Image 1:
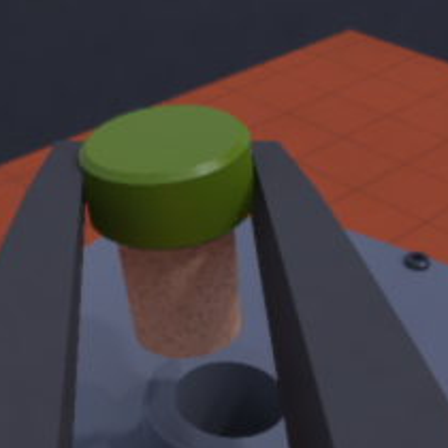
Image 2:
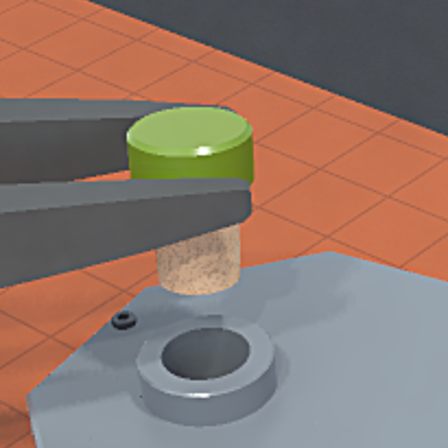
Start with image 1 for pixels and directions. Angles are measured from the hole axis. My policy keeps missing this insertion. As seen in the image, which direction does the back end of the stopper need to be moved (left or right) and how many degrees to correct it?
Right, 8 degrees

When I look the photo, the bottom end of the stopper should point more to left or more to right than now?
left

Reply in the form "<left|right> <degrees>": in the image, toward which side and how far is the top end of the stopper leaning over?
left 8

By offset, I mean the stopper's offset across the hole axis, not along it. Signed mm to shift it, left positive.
-7 mm

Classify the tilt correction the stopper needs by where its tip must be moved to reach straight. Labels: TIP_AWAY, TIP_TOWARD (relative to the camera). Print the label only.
TIP_AWAY

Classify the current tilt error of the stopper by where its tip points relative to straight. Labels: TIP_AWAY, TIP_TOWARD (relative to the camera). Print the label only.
TIP_TOWARD

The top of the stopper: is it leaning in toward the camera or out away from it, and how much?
Out away from the camera, 2 degrees
